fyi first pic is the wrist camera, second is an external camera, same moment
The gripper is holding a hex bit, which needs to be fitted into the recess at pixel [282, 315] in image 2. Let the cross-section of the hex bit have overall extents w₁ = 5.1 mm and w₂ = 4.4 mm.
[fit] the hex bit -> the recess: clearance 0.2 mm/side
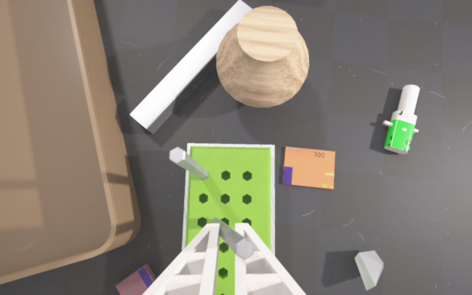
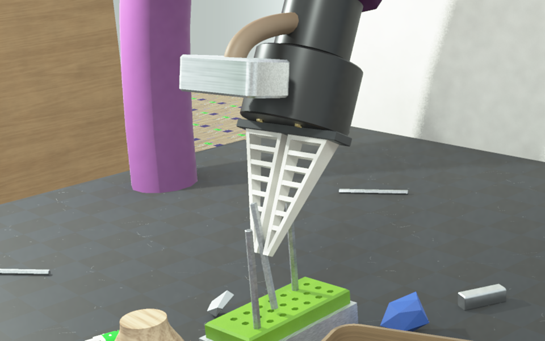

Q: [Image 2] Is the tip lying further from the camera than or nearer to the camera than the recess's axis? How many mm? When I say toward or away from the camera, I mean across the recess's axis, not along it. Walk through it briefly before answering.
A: Tip at (274, 308), recess at (282, 315)
Gap along the axis ≈ 2.9 mm
Pushed straight in, it lands at (275, 312)
Its miss has a component of 3.0 px further from the camera
Scale that way ≈ 0.62 px/mm
Offset = 3.0 / 0.62 = 4.8 mm
So: 4.8 mm further
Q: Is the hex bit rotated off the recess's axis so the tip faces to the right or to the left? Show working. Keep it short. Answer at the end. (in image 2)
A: Tip at (274, 308)
50 mm back along its center line: (260, 236)
If it were straight, that would be at (269, 238)
The difference has a component of 8.8 px to the left
At about 1.52 px/mm, that's 8.8 / 1.52 = 5.8 mm
Its rear end leans asin(5.8 / 50) = 7° that way, so its tip points to the right
So: right
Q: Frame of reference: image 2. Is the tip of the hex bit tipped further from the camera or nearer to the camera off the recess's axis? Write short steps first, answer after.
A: If it were straight, the hex bit would be seen about 66° from end-on
It's seen about 74° from end-on
Its rear end leans 74 - 66 = 8° further from the camera, so its tip points nearer to the camera
So: nearer
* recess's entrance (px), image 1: (202, 222)
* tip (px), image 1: (215, 222)
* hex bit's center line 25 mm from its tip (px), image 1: (221, 227)
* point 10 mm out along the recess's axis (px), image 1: (199, 224)
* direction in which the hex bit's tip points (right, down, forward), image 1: [-0.17, 0.17, 0.97]
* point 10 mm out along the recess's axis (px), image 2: (281, 301)
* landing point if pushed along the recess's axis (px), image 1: (215, 221)
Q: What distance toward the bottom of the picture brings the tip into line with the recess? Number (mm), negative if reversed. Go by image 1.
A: 0.2
